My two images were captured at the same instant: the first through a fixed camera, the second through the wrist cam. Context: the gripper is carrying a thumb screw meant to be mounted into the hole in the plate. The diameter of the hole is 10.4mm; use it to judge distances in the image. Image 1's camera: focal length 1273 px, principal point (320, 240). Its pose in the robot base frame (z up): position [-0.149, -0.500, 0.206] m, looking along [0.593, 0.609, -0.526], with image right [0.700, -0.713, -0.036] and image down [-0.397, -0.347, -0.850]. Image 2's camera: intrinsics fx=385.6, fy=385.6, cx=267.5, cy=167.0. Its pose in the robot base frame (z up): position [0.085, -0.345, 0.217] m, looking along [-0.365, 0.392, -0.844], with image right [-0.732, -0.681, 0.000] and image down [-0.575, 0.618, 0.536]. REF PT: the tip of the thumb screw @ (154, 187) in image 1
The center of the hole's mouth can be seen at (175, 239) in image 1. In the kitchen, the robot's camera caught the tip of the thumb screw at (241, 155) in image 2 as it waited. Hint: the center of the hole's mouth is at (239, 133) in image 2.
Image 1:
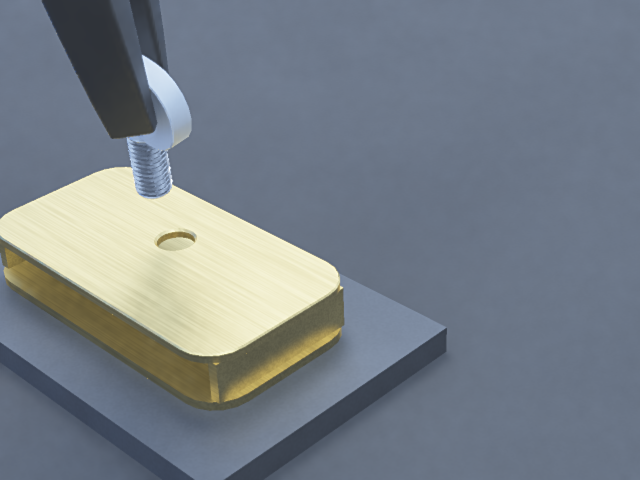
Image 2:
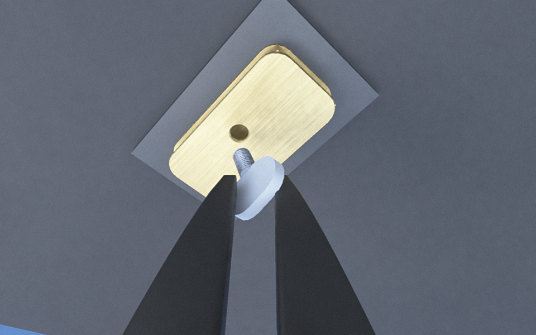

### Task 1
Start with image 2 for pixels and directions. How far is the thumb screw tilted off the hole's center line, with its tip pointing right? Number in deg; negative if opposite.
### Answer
-15
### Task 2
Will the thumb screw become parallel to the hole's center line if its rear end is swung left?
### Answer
Yes
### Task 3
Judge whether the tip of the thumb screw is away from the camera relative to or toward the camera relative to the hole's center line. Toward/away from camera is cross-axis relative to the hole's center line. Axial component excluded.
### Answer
Away
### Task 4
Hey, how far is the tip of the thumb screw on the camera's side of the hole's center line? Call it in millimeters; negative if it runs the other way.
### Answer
-3.3
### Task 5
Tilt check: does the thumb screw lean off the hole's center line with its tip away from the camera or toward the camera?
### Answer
Away
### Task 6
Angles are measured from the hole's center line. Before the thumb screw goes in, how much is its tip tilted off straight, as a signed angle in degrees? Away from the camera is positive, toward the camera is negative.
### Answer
+3°
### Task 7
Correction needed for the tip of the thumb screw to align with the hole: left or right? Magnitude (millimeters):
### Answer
Left, 2.7 mm
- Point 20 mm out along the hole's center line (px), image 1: (168, 175)
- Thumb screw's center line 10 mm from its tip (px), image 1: (149, 159)
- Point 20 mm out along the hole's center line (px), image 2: (236, 151)
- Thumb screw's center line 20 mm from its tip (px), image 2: (250, 175)
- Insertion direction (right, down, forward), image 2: [0.00, -0.54, 0.84]
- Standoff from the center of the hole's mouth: 17.6 mm
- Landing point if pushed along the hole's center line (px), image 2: (243, 139)
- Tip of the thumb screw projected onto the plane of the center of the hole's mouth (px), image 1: (161, 243)
